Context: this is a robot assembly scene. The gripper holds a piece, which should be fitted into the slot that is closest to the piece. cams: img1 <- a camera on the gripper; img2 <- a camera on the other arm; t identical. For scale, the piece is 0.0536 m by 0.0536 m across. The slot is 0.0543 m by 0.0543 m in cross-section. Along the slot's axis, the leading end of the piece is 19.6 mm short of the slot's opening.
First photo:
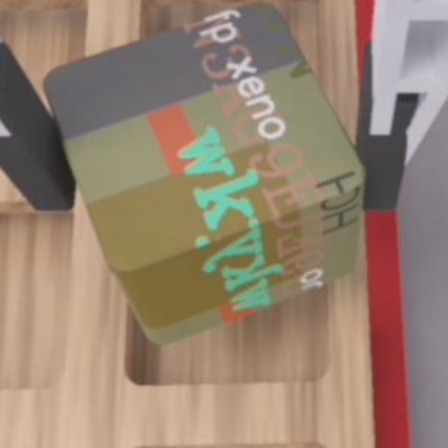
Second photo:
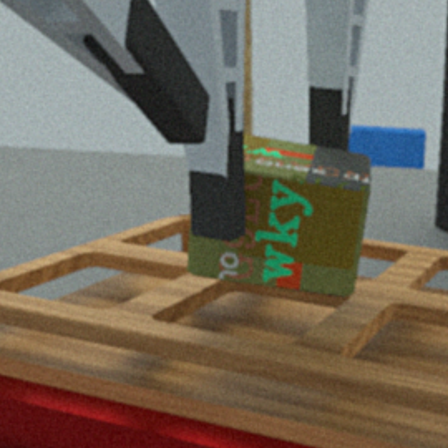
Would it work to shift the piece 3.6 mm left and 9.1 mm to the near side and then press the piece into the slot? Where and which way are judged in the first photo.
No. Swing the piece's tail end 2 degrees left and 7 degrees to the near side, pivoting on its leading end. Roll it 22 degrees clockwise, as seen from its tail end. Then make that move, and guide it straight in.

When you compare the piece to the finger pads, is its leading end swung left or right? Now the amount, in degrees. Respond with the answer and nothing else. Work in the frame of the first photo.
0 degrees

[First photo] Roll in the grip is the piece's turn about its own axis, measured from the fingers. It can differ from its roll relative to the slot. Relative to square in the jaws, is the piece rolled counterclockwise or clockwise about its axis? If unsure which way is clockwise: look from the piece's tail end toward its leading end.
counterclockwise
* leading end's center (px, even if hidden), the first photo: [220, 221]
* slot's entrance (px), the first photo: [227, 286]
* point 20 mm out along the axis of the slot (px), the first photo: [217, 257]
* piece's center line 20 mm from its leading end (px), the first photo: [209, 172]
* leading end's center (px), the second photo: [280, 258]
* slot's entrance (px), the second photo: [257, 305]
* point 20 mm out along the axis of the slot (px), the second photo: [256, 253]
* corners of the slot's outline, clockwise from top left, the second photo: [145, 318], [232, 274], [354, 294], [289, 346]
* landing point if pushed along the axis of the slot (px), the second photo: [280, 310]
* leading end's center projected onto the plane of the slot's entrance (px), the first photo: [230, 252]
